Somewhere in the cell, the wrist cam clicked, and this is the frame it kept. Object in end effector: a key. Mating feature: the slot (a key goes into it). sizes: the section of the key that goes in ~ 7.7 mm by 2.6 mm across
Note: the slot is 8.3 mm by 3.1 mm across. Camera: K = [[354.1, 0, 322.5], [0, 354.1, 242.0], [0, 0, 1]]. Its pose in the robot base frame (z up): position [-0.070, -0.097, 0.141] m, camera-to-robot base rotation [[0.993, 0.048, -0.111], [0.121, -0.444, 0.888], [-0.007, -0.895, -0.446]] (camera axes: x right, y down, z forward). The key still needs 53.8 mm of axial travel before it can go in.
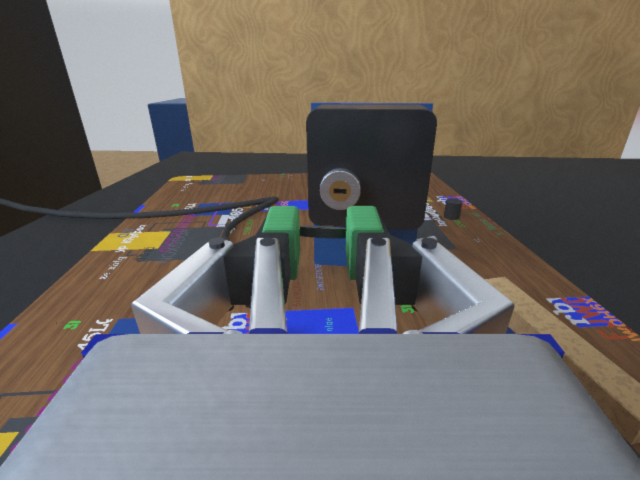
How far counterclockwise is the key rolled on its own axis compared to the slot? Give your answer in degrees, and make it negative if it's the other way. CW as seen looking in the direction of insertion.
-1
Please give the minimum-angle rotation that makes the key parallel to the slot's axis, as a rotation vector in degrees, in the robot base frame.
[22, 0, 0]
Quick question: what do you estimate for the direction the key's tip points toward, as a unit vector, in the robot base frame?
[0.01, 0.93, -0.37]
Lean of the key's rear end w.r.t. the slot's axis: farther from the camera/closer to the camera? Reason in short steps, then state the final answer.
Tip at [331, 228]
30 mm back along its center line: [323, 231]
If it were straight, that would be at [323, 258]
The difference has a component of 23.6 px closer to the camera
At about 2.19 px/mm, that's 23.6 / 2.19 = 10.8 mm
Its rear end leans asin(10.8 / 30) = 21° that way, so its tip points farther from the camera
So: closer
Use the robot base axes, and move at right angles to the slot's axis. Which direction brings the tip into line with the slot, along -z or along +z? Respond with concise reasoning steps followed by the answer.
Move right ≈ -0.2 mm, along [0.98, 0.00, -0.21]
Move farther from the camera ≈ -0.9 mm, along [-0.21, 0.00, -0.98]
z: -0.2 × -0.21 + -0.9 × -0.98 = 0.9 mm
So: +z
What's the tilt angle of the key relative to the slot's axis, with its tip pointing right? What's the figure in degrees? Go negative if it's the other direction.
5
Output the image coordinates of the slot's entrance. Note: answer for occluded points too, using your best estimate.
[339, 191]
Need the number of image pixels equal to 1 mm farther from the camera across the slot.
1.6
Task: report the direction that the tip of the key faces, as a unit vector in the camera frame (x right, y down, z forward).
[0.12, -0.08, 0.99]
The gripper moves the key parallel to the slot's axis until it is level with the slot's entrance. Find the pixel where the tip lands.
[339, 192]
